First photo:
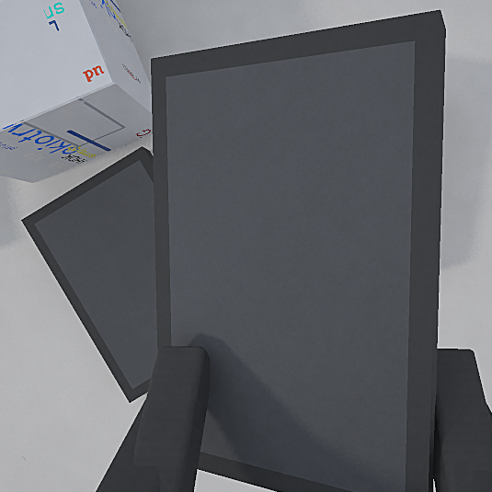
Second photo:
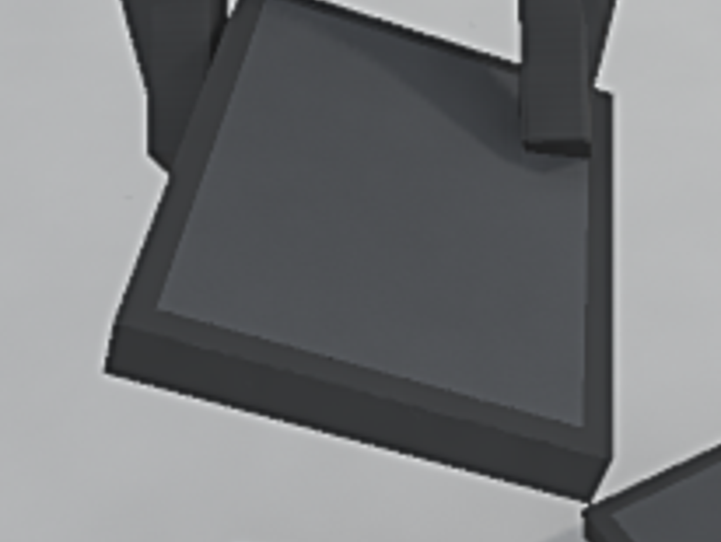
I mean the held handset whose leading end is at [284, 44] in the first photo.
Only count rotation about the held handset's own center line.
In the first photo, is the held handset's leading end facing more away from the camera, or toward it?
away
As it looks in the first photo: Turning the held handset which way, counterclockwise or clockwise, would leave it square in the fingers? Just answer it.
clockwise
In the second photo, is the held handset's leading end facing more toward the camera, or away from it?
toward
